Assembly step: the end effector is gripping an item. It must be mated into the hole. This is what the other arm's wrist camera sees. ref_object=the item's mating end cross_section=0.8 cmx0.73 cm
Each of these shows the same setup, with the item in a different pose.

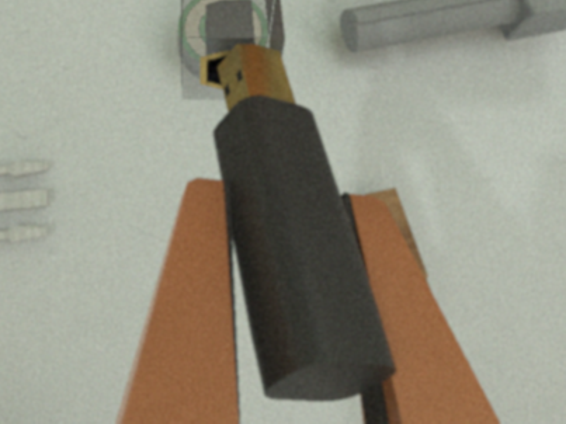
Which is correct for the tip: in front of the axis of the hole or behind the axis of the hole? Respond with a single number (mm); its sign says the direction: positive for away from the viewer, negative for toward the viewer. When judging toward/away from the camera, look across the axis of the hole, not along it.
-4

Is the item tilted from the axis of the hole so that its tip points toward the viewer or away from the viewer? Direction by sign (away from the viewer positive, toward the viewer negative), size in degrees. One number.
3

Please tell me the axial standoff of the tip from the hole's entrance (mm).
1 mm

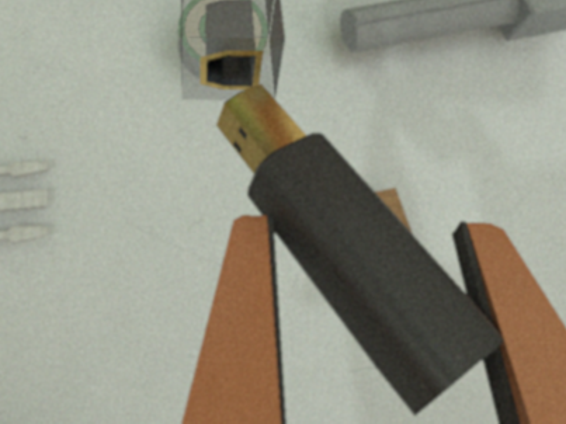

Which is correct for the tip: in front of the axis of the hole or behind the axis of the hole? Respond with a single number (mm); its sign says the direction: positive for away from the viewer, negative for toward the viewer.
3

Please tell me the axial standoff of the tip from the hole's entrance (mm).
5 mm

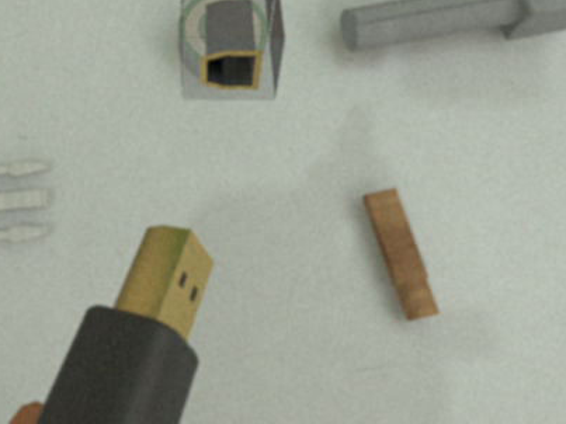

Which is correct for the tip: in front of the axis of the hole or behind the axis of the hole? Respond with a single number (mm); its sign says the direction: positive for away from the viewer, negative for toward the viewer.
-2

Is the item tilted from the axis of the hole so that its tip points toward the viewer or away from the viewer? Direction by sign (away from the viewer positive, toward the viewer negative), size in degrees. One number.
2

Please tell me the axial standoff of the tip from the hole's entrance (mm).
29 mm

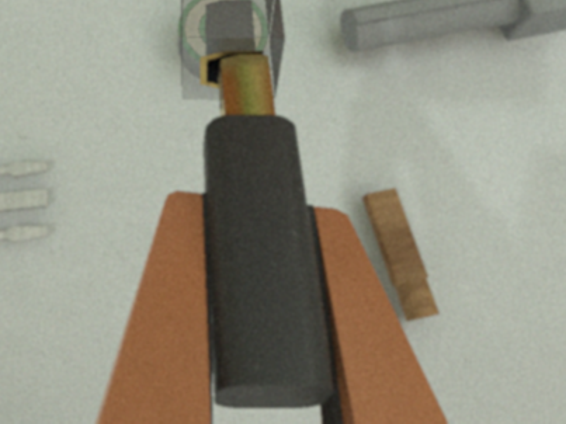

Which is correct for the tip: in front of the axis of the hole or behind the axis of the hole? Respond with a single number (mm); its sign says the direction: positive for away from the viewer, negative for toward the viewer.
-1

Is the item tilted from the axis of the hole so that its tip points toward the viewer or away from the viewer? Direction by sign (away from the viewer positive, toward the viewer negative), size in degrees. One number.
0

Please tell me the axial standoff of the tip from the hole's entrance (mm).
1 mm

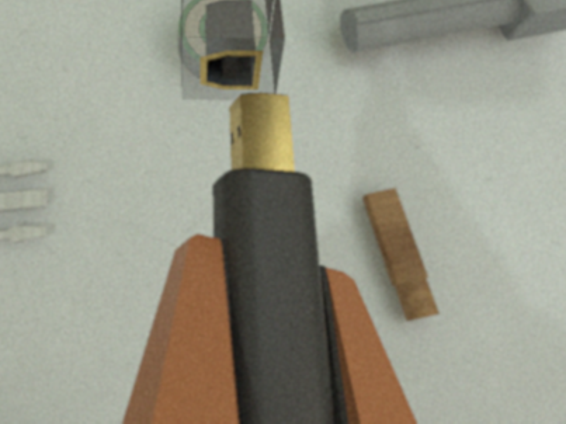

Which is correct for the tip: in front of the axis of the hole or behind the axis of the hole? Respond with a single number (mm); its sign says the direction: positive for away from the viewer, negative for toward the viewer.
-1

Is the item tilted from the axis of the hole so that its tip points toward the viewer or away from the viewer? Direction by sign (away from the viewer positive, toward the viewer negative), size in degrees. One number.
-13

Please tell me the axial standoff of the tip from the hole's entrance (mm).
6 mm

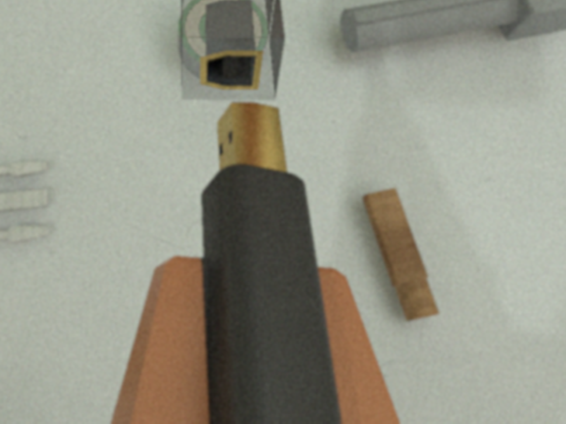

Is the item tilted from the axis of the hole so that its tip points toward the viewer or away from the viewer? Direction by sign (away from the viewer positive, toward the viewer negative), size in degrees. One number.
2

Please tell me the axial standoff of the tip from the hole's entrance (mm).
9 mm

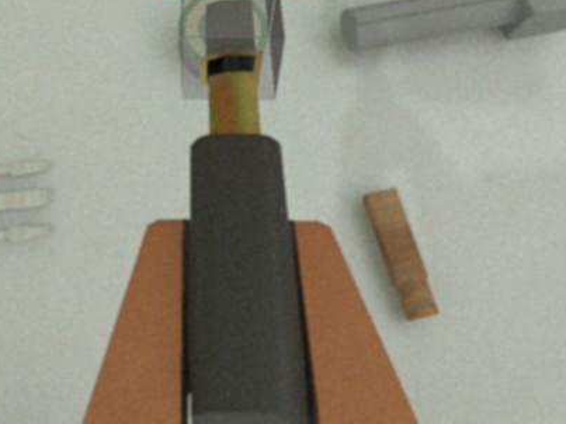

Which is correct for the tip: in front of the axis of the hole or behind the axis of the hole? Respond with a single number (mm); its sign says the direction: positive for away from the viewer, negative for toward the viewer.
0

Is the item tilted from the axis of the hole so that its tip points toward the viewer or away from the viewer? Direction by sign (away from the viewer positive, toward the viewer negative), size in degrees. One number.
0

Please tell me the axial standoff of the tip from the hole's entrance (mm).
3 mm

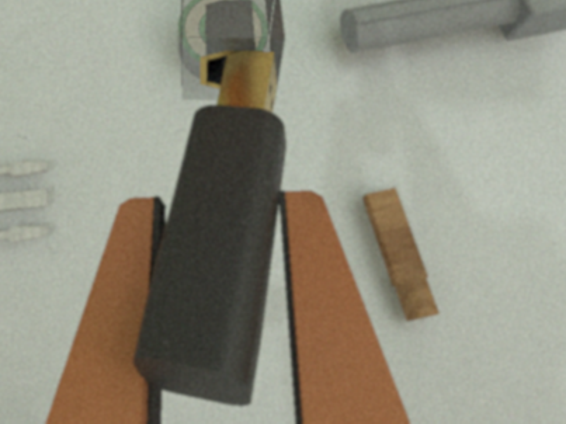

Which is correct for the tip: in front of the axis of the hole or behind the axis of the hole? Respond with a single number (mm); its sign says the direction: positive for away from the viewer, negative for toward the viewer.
-2

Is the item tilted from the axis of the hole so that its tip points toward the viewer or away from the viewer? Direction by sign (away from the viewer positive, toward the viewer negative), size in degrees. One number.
4

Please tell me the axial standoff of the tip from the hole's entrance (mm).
1 mm
